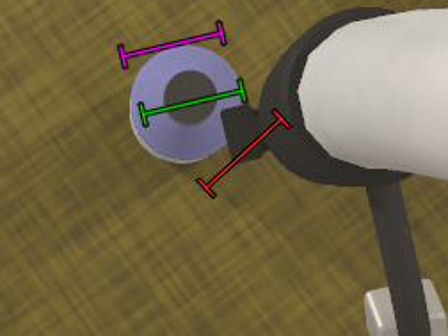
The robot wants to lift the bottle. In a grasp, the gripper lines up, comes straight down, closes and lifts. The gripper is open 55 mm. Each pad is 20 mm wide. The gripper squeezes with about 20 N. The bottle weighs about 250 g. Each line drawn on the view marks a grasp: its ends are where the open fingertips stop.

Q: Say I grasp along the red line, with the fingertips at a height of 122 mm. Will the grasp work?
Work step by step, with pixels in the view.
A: Open fingertips: (206, 187) and (281, 119)
Way in: clear.
Between the pads: nothing. They close 17 mm to the side of it.
Answer: No
